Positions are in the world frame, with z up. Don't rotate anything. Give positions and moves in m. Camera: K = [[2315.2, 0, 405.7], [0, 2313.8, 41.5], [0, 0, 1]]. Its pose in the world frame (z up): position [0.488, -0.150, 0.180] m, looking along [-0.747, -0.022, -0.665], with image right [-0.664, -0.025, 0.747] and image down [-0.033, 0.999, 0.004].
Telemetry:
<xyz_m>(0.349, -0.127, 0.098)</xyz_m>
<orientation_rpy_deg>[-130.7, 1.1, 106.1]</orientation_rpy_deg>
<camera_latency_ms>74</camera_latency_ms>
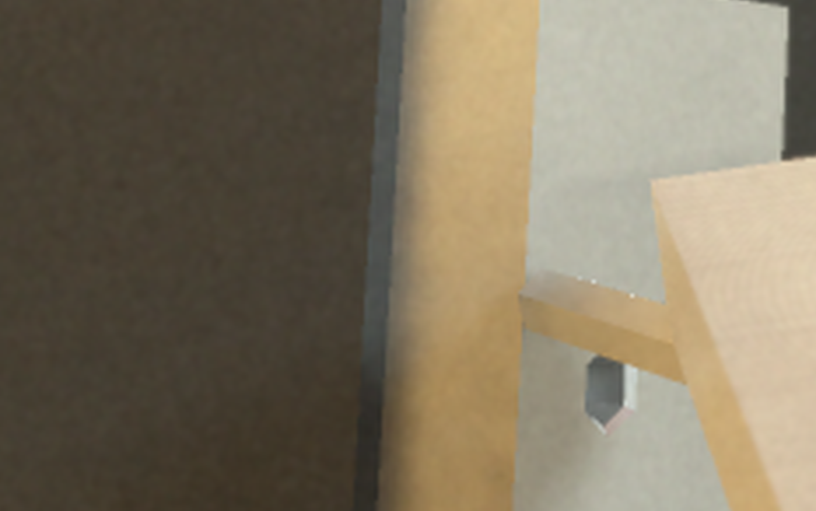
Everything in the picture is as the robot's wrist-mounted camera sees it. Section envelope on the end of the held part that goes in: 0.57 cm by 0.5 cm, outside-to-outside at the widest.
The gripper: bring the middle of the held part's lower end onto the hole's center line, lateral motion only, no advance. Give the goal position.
(0.339, -0.119, 0.098)
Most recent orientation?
[-130.7, 1.1, 106.1]
